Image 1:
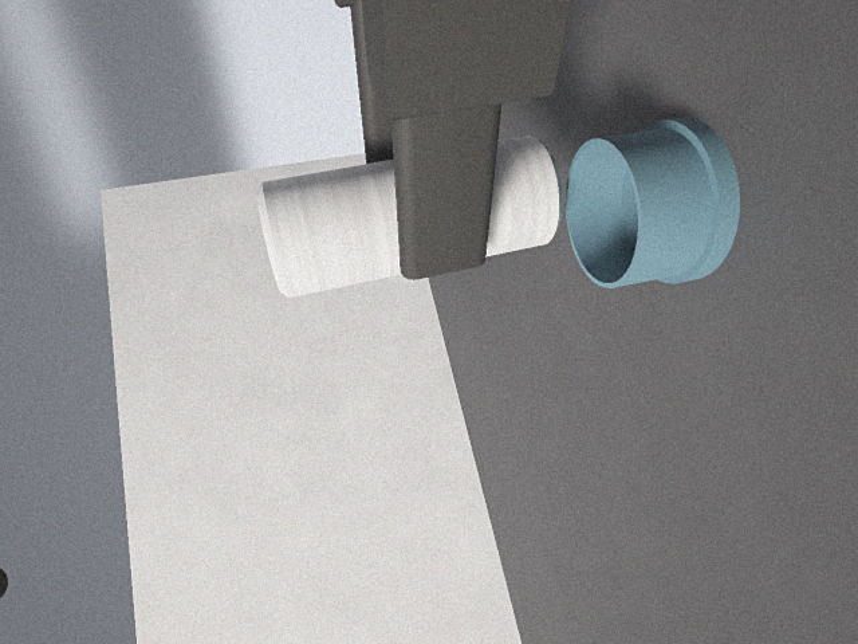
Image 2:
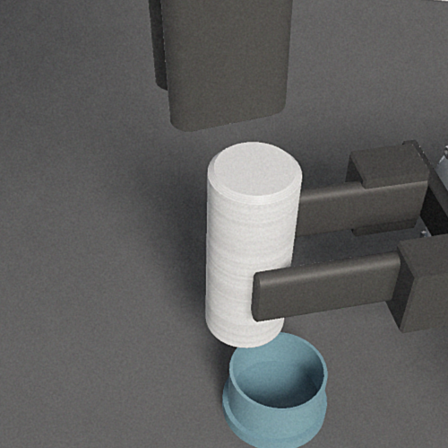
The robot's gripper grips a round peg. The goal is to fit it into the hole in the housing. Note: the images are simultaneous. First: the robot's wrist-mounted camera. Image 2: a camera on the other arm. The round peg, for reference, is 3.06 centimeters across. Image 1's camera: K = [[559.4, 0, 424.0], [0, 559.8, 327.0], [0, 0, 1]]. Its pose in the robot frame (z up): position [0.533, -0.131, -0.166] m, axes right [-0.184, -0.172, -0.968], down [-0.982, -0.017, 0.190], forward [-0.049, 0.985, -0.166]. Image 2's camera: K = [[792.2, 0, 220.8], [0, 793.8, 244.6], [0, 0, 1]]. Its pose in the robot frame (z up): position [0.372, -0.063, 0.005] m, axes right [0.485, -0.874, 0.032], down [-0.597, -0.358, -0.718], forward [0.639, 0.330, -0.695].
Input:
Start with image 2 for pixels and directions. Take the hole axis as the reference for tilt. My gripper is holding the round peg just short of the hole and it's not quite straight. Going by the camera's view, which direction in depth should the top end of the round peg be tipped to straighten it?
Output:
Away from the camera
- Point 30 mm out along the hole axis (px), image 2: (285, 317)
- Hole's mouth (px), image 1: (598, 215)
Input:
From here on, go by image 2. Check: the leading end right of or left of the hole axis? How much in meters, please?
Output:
0.0150 m left
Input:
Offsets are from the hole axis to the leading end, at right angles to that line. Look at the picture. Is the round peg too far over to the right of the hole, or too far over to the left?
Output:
left
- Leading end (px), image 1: (541, 190)
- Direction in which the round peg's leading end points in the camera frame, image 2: [-0.02, 0.70, 0.72]
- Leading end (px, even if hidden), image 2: (244, 319)
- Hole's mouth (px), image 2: (278, 369)
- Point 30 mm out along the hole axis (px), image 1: (485, 234)
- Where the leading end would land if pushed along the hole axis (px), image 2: (243, 327)
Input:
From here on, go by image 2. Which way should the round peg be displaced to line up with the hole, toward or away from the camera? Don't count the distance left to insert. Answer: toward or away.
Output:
toward
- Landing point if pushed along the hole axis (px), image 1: (556, 187)
